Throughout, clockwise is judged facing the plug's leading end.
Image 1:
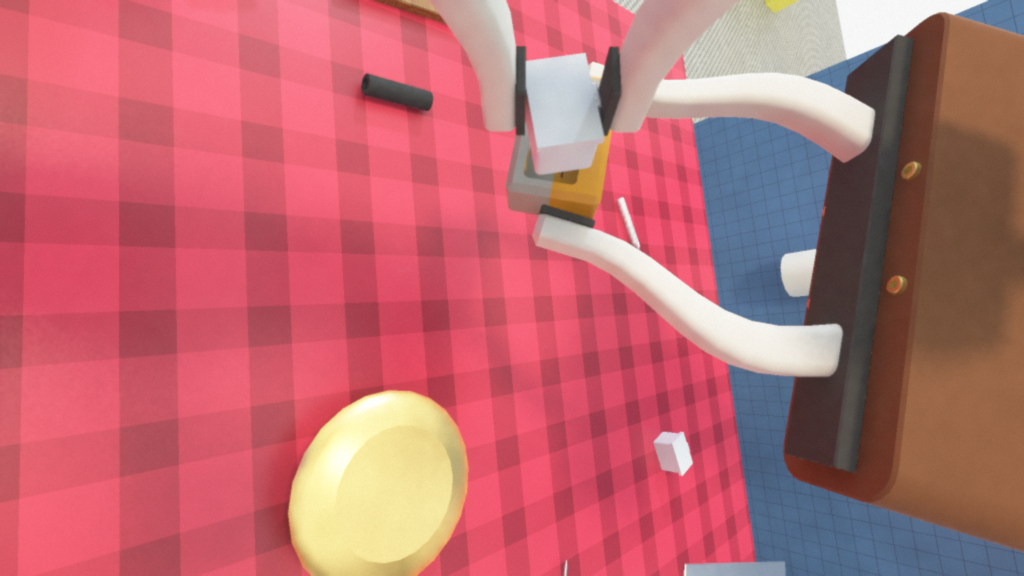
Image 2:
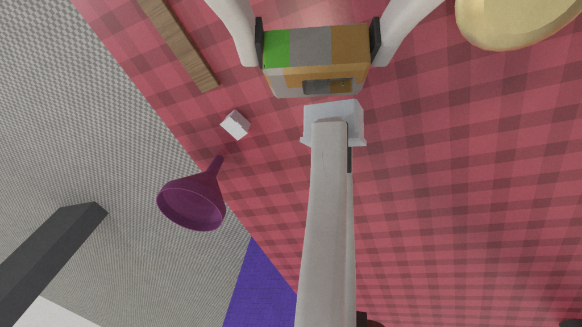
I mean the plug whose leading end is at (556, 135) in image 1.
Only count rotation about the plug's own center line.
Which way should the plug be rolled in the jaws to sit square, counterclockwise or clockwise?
Counterclockwise
